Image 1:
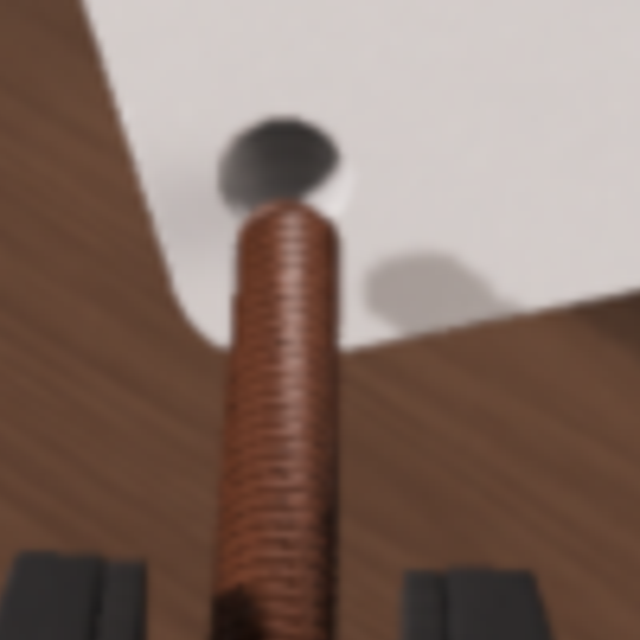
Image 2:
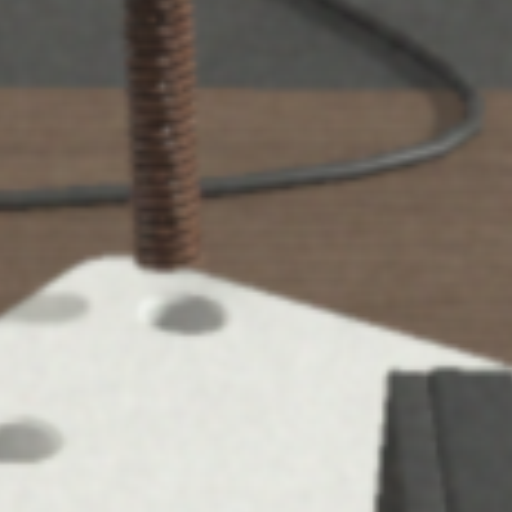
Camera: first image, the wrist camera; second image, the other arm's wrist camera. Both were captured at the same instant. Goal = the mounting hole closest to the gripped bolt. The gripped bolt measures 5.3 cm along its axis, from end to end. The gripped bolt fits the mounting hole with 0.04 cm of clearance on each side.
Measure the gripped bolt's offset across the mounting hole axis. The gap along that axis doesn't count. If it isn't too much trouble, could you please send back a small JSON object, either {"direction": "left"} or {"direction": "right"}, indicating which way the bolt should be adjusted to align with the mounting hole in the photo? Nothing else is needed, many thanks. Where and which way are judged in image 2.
{"direction": "right"}

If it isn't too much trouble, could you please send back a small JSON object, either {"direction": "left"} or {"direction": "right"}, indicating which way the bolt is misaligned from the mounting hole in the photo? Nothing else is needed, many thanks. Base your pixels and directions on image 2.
{"direction": "left"}

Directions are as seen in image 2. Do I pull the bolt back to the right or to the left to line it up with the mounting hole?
right

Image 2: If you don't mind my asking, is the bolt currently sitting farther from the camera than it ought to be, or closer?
farther

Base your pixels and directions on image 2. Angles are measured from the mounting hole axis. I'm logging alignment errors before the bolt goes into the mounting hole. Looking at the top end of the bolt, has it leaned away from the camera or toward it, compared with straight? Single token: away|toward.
away

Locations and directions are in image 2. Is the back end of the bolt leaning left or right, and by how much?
Left, 7°

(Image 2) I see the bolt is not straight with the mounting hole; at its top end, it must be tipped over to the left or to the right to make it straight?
It must be tipped to the right.

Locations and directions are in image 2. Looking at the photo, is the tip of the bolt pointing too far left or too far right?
It's pointing too far right.
